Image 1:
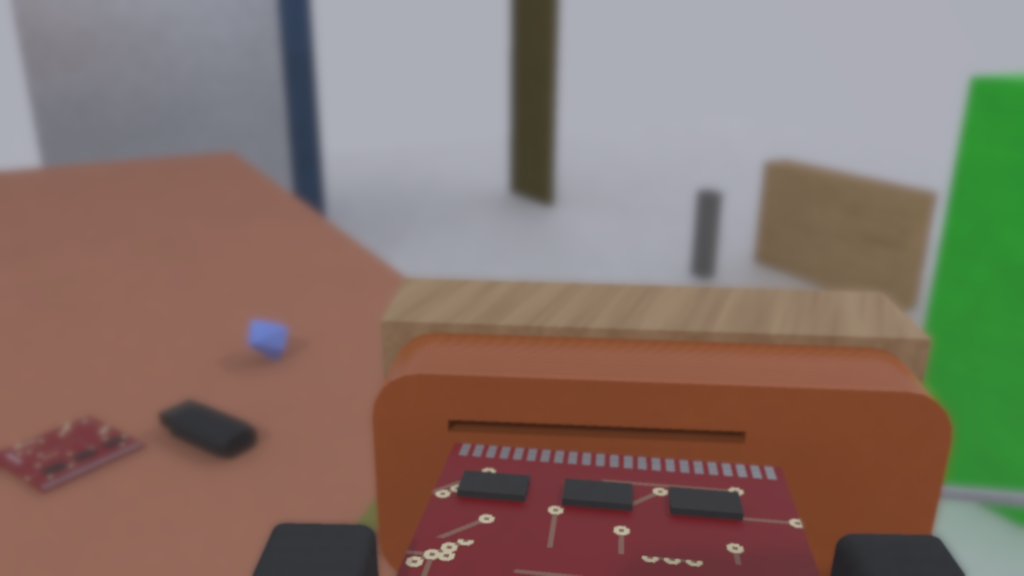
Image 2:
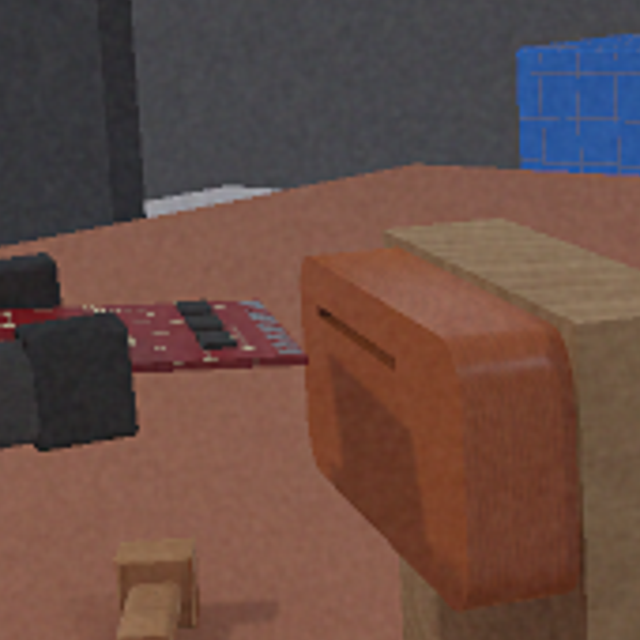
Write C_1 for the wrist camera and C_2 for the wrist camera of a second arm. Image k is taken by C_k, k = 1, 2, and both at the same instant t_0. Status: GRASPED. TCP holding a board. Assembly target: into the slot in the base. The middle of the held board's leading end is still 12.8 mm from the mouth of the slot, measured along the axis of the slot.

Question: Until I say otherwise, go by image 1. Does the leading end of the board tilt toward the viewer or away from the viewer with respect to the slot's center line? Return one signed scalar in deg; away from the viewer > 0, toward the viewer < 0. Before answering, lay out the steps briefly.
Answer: Leading end at (613, 458)
20 mm back along its center line: (610, 534)
If it were straight, that would be at (620, 543)
The difference has a component of 8.3 px toward the viewer
At about 6.73 px/mm, that's 8.3 / 6.73 = 1.2 mm
Its back end leans asin(1.2 / 20) = 3° that way, so its leading end points away from the viewer
Answer: 3
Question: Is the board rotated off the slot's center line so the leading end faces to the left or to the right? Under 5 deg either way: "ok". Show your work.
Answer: Leading end at (613, 458)
20 mm back along its center line: (610, 534)
If it were straight, that would be at (620, 543)
The difference has a component of 9.8 px to the left
At about 8.04 px/mm, that's 9.8 / 8.04 = 1.2 mm
Its back end leans asin(1.2 / 20) = 3° that way, so its leading end points to the right
Answer: ok
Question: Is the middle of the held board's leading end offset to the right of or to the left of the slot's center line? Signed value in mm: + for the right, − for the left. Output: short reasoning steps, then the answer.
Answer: Leading end at (613, 458), slot at (595, 431)
Gap along the axis ≈ 12.8 mm
Pushed straight in, it lands at (610, 417)
Its miss has a component of 15.9 px to the right
Scale that way ≈ 6.16 px/mm
Offset = 15.9 / 6.16 = 2.6 mm
Answer: 2.6
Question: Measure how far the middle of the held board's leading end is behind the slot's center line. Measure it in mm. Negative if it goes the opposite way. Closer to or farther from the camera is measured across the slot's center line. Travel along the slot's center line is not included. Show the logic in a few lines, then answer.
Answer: Image 1: leading end at (613, 458), slot at (595, 431)
Image 2: leading end at (282, 330), slot at (353, 335)
Let g be the gap along the axis, d the offset away from image 1's camera, and s the offset to the right in image 1
s ≈ 2.6 mm
In image 1 it looks 4.0 mm out along the axis: 0.49 g + 0.87 d - 0.02 s = 4.0
In image 2 it looks 11.6 mm out along the axis: 0.97 g + 0.03 d - 0.25 s = 11.6
Solving: g = 12.7 mm, d = -2.5 mm
Answer: -2.5
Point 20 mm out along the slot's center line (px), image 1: (598, 502)
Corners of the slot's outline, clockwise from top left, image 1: (447, 419), (746, 431), (744, 444), (448, 431)
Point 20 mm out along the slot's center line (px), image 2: (237, 348)
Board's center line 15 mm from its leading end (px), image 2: (192, 334)
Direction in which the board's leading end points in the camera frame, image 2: [0.97, -0.03, 0.25]
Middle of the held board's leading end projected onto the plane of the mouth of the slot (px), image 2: (356, 321)
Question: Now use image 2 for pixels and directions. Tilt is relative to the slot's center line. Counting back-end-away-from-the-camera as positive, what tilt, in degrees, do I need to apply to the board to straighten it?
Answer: -3 degrees
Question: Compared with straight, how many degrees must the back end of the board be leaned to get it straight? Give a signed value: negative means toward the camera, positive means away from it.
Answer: -3°
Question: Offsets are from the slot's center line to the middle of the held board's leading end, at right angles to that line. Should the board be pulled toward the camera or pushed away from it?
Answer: pushed
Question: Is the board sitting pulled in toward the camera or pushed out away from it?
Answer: Pulled in toward the camera, 2.9 mm.
